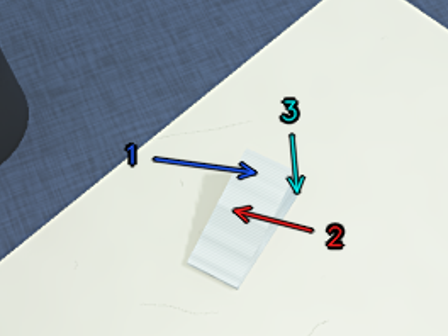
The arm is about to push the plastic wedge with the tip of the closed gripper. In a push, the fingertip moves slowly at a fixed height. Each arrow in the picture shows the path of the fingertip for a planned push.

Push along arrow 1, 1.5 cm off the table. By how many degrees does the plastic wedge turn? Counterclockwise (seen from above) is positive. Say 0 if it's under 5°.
-36
